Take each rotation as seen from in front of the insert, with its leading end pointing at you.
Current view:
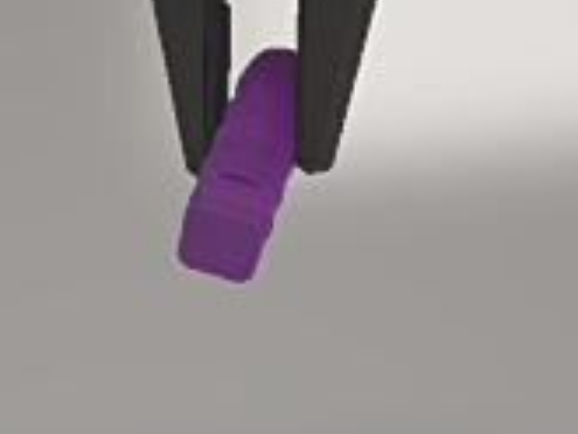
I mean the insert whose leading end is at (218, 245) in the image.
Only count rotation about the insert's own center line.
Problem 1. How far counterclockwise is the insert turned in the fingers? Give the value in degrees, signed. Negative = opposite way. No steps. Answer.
-26
